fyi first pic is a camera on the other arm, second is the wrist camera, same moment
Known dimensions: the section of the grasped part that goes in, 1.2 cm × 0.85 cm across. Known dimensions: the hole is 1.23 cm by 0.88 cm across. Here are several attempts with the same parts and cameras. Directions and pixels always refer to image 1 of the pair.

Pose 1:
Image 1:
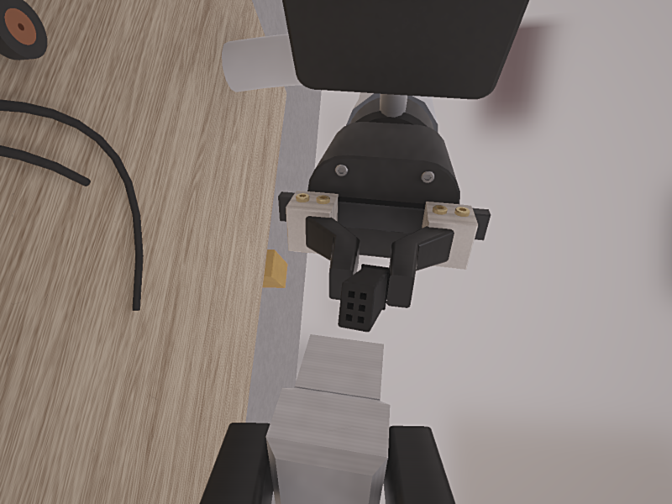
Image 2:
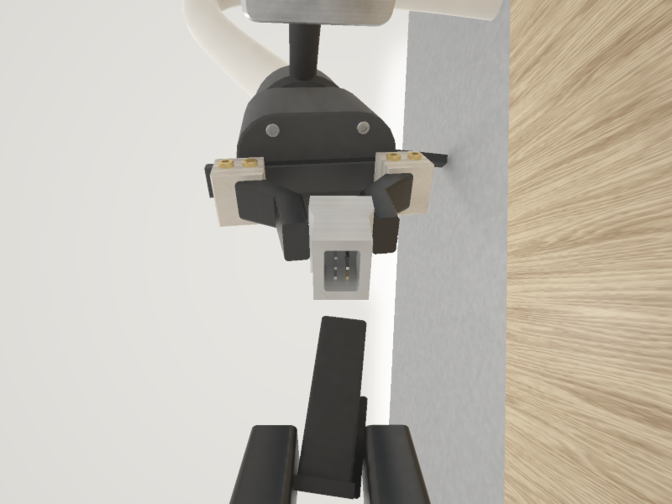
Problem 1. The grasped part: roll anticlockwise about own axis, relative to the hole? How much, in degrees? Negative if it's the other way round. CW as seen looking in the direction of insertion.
-1
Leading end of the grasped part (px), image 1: (356, 307)
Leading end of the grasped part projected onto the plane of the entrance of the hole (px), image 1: (345, 369)

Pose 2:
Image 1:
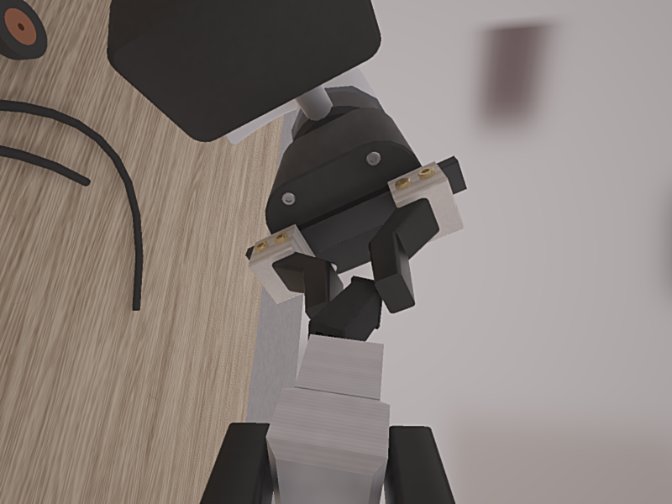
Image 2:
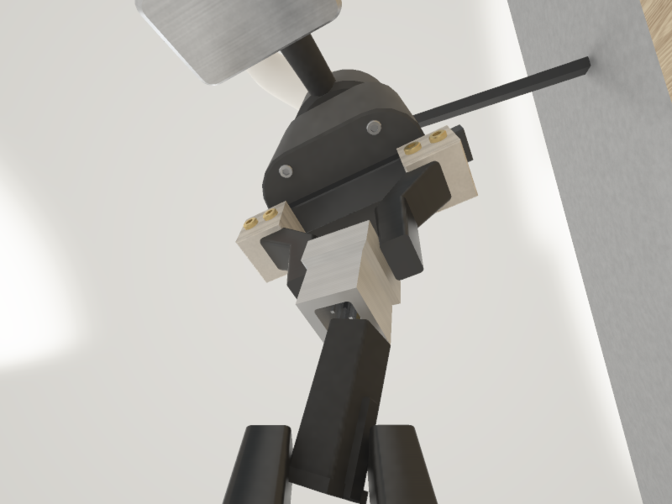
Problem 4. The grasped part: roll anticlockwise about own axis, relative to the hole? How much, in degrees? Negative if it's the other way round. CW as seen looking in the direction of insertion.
-2
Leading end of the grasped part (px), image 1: (324, 349)
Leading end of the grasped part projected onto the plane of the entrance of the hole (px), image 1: (321, 363)

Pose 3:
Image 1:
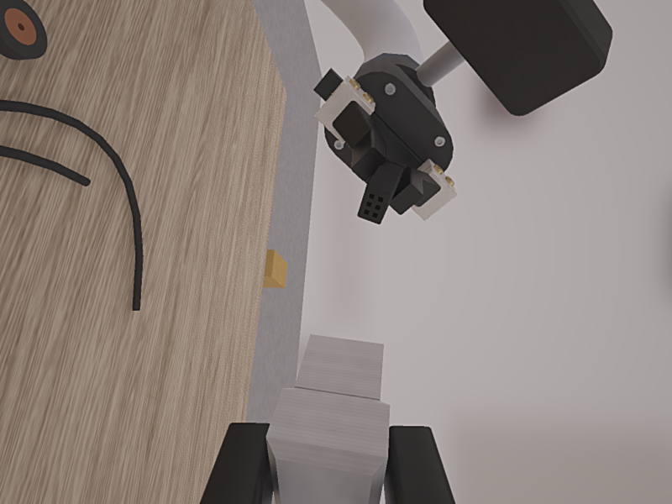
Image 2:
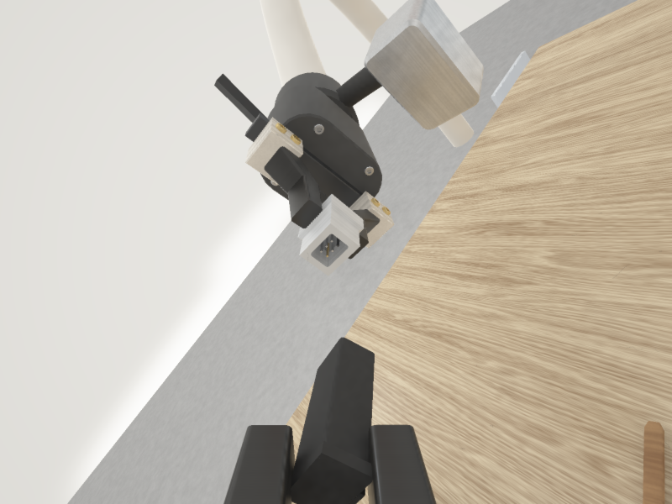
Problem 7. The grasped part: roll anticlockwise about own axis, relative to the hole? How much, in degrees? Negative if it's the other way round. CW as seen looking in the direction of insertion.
13
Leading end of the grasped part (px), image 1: (373, 205)
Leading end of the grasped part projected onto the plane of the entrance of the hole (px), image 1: (350, 338)

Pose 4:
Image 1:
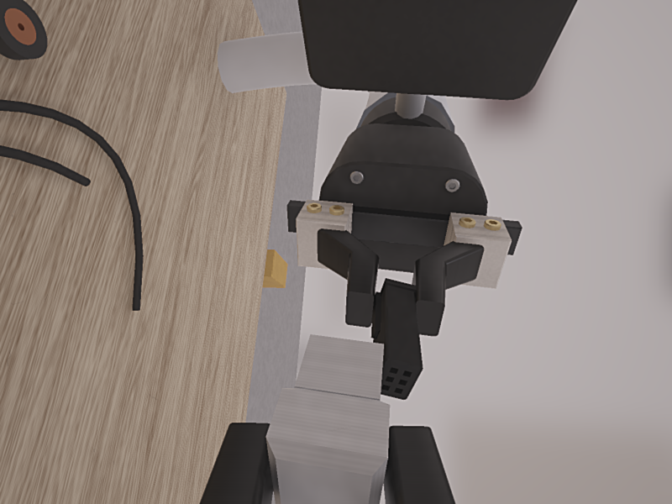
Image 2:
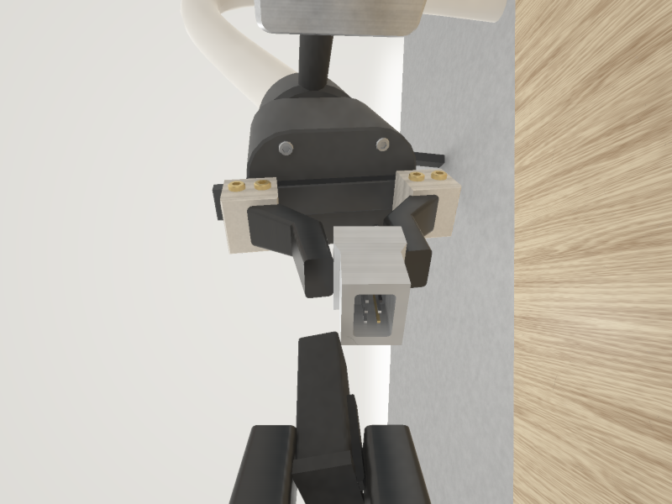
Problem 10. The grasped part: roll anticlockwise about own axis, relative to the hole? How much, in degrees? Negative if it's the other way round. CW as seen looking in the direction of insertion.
11
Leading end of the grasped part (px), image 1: (396, 380)
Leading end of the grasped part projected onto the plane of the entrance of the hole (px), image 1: (395, 398)
